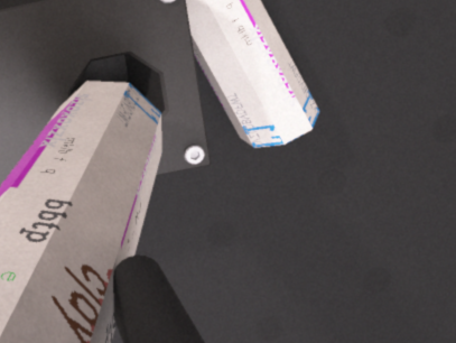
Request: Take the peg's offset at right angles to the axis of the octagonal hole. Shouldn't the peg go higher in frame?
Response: Yes
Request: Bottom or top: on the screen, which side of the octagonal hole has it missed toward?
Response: bottom
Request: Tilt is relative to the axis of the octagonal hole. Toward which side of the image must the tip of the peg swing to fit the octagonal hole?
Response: Left
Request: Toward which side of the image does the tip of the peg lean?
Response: Right
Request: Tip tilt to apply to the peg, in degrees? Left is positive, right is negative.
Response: +23°
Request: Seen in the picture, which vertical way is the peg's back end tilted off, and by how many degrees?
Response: Down, 6°
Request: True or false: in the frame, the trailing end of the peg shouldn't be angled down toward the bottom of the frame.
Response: True
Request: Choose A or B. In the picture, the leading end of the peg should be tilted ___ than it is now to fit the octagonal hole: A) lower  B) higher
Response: A
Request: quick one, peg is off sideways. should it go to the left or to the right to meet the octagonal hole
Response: to the right
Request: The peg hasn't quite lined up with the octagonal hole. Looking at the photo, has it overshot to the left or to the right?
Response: It has overshot to the left.
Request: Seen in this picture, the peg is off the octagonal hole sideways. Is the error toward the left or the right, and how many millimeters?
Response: Toward the left, 7.2 mm
